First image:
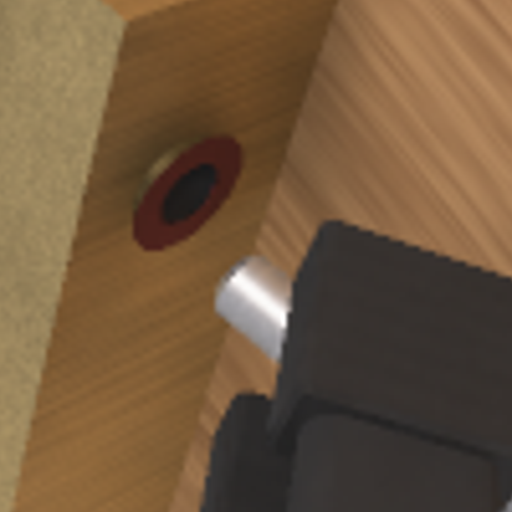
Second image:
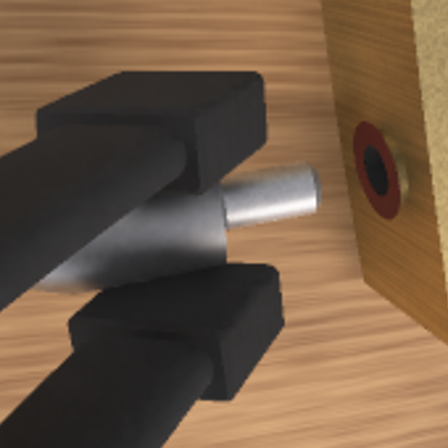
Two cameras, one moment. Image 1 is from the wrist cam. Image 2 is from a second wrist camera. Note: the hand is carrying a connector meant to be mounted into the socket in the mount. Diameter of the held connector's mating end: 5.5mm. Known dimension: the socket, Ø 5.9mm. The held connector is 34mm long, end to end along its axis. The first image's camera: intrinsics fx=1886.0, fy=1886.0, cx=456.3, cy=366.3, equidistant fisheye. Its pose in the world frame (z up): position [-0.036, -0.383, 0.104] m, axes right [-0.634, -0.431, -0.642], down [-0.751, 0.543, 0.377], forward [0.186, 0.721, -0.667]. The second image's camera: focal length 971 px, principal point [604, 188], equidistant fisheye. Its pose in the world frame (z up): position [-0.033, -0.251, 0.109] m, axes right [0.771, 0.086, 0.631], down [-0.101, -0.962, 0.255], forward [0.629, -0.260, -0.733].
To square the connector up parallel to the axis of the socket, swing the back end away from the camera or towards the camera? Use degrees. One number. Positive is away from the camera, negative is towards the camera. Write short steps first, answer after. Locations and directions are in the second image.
If it were straight, the connector would be seen about 71° from end-on
It's seen about 77° from end-on
Its back end leans 77 - 71 = 6° away from the camera, so its tip points towards the camera
Answer: -6

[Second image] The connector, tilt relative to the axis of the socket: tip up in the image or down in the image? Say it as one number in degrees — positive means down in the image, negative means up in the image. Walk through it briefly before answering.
Tip at [316, 185]
20 mm back along its center line: [127, 220]
If it were straight, that would be at [134, 243]
The difference has a component of 23.7 px up in the image
At about 10.28 px/mm, that's 23.7 / 10.28 = 2.3 mm
Its back end leans asin(2.3 / 20) = 7° that way, so its tip points down in the image
Answer: 7

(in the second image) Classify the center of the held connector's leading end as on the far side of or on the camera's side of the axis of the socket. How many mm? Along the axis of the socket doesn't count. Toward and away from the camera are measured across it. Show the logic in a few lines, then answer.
The second image: tip at [316, 185], socket at [376, 170]
The first image: tip at [232, 277], socket at [188, 193]
Let g be the gap along the axis, d the offset away from the second image's camera, and s the offset downward in the second image
s ≈ -0.3 mm
In the second image it looks 6.4 mm out along the axis: 0.93 g + 0.38 d = 6.4
In the first image it looks 2.4 mm across the axis (down is positive): -0.93 d - 0.38 s = 2.4
Solving: g = 7.9 mm, d = -2.5 mm
Answer: 2.5 mm to the camera's side
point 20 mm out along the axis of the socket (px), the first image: [366, 359]
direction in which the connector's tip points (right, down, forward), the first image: [-0.76, -0.63, 0.17]
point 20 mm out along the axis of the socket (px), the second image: [204, 224]
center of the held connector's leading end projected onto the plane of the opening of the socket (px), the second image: [383, 165]
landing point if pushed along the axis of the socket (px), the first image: [165, 213]
